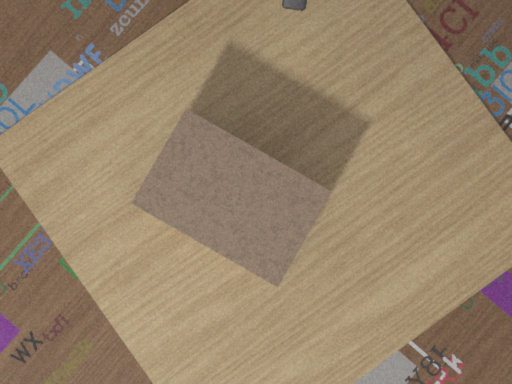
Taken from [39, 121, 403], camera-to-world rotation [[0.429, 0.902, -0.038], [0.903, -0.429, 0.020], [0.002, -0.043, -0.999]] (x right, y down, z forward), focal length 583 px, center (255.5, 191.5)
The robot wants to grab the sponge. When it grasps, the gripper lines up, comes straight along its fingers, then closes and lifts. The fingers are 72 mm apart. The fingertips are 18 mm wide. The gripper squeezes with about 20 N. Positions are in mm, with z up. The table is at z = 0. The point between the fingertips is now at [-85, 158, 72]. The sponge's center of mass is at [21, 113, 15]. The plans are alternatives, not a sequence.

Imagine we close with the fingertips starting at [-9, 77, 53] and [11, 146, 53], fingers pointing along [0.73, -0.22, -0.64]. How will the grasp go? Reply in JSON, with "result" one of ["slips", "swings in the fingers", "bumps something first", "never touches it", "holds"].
{"result": "never touches it"}

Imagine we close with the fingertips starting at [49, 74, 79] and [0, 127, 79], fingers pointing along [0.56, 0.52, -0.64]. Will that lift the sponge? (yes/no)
no
